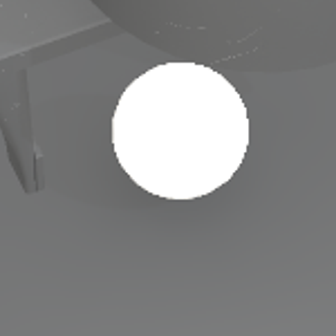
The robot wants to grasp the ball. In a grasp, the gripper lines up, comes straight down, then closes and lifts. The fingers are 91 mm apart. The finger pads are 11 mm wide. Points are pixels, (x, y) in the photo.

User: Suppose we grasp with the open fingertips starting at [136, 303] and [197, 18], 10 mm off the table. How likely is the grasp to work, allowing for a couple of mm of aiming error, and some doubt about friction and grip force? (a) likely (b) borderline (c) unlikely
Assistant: a
